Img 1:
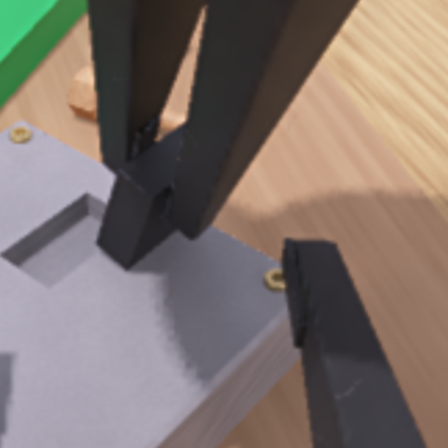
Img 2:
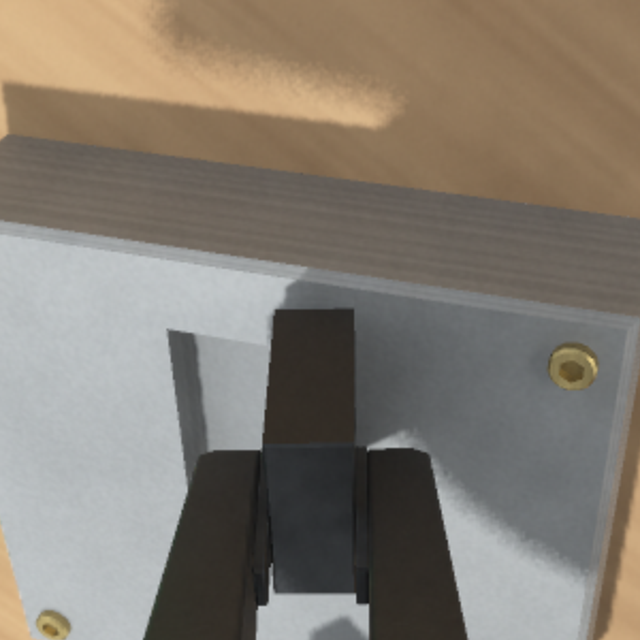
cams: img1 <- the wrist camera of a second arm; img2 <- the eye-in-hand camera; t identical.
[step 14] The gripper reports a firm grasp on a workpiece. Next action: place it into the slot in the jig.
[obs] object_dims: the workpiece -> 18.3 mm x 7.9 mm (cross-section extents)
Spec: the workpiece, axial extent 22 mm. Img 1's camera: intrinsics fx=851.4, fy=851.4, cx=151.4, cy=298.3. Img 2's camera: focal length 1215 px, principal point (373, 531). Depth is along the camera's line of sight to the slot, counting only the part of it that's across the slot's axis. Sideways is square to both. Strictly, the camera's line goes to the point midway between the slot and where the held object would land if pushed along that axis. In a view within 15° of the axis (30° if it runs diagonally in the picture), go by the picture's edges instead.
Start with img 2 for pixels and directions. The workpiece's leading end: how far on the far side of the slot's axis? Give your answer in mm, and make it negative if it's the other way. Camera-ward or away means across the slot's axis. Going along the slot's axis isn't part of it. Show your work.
Img 2: leading end at (317, 383), slot at (234, 429)
Img 1: leading end at (143, 232), slot at (69, 237)
Let g be the gap along the axis, d the offset away from img 2's camera, and s the offset to the right in img 2
s ≈ 5.0 mm
In img 2 it looks -8.7 mm out along the axis: 0.68 g + 0.73 d - 0.02 s = -8.7
In img 1 it looks 13.9 mm across the axis (right is positive): -0.97 d + 0.24 s = 13.9
Solving: g = 1.4 mm, d = -13.1 mm
=> -13.1
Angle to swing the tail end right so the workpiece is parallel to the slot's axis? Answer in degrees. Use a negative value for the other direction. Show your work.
Leading end at (317, 383)
20 mm back along its center line: (312, 510)
If it were straight, that would be at (248, 502)
The difference has a component of 58.3 px right
At about 10.88 px/mm, that's 58.3 / 10.88 = 5.4 mm
Its tail end leans asin(5.4 / 20) = 16° that way, so its leading end points left
=> -16
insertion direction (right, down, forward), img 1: [0.00, 0.68, 0.73]
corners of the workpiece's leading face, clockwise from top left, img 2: (274, 307), (354, 307), (356, 452), (283, 453)
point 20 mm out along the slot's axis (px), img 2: (160, 544)
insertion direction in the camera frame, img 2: [0.29, -0.63, 0.72]
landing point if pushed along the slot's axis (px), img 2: (321, 376)
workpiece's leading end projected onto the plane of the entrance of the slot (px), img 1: (143, 237)
